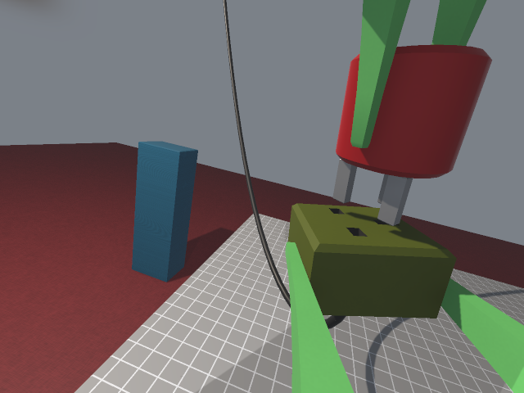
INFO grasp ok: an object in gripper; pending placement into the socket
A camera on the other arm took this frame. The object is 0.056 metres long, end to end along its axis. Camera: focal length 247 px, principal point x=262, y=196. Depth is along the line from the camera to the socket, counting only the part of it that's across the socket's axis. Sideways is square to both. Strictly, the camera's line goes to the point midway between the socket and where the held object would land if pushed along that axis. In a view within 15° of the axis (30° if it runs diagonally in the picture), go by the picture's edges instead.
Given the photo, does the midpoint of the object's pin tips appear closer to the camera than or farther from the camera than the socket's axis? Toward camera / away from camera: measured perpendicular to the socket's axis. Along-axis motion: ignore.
farther

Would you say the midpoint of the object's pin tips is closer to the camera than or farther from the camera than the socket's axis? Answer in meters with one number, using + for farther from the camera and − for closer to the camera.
0.0072

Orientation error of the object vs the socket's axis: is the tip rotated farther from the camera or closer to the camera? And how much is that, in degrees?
farther, 5.9 deg

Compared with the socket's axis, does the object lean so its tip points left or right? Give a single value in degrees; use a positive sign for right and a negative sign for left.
-1.8

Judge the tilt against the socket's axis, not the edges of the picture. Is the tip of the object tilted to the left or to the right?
The tip is tilted to the left.

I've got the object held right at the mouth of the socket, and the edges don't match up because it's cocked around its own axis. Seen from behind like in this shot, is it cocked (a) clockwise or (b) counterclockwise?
b

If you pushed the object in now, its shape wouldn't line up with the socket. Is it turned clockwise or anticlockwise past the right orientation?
It's turned anticlockwise past it.
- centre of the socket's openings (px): x=368, y=221
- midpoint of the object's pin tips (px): x=376, y=205
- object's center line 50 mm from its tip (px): x=409, y=75
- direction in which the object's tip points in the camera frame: [-0.05, 0.92, 0.38]
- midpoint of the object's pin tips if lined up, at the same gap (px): x=370, y=209
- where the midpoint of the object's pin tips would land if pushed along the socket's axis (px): x=374, y=217
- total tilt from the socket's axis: 6.2 deg
